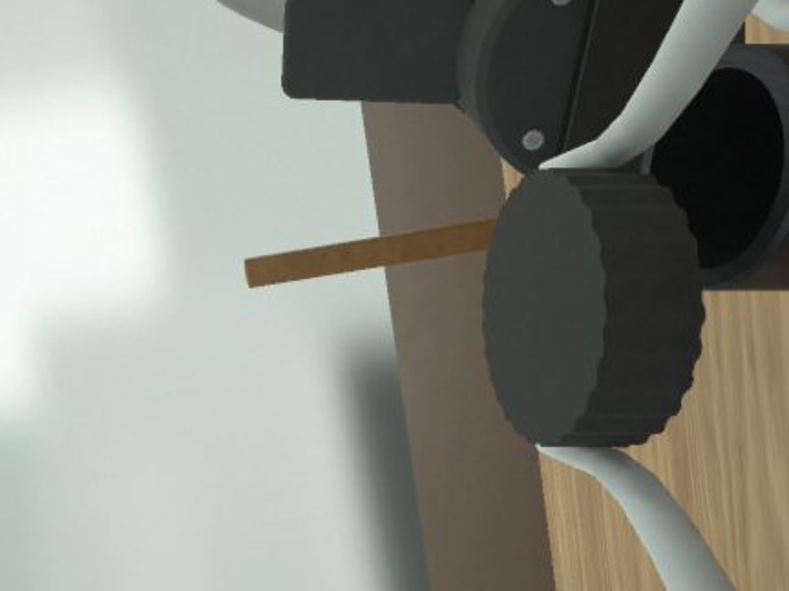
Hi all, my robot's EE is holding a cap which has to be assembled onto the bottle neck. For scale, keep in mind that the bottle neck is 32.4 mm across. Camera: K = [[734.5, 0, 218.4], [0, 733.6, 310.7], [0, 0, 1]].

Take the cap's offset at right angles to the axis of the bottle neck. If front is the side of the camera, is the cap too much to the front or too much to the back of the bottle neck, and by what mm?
Too much to the back, 2.4 mm.

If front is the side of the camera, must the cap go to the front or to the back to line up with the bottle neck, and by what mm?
To the front, 2.4 mm.

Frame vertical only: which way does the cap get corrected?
Toward the top

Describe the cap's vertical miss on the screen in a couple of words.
Too far down
